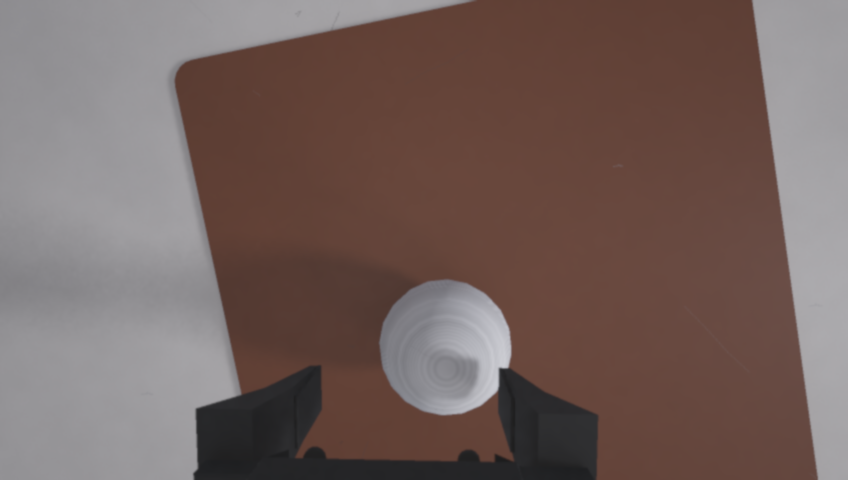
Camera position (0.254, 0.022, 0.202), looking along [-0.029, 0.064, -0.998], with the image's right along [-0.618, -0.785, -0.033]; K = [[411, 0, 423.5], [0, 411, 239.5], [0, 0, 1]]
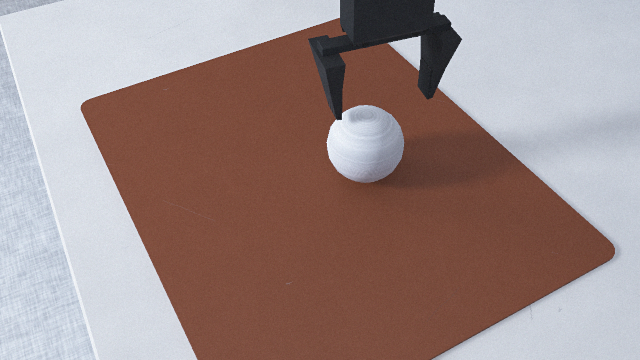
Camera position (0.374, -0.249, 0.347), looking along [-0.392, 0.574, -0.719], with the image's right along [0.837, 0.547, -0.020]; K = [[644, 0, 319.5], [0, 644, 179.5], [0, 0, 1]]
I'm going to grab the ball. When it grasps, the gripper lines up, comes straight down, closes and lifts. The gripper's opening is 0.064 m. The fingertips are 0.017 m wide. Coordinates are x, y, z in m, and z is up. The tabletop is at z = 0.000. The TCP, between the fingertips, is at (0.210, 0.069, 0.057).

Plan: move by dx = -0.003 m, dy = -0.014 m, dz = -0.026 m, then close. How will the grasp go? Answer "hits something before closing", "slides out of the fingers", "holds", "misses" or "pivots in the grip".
holds

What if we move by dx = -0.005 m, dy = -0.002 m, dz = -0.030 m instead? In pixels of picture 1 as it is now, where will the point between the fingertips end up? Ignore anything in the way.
(424, 366)

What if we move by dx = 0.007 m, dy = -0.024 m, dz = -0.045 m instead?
(446, 304)

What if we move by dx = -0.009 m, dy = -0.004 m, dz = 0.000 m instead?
(432, 400)

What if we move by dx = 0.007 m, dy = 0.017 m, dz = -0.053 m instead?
(380, 351)

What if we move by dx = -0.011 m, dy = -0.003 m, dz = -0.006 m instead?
(435, 400)

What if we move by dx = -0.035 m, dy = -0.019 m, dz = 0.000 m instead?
(508, 431)

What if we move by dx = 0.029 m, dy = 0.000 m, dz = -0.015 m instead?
(367, 316)

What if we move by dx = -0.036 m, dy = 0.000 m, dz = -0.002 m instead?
(469, 460)
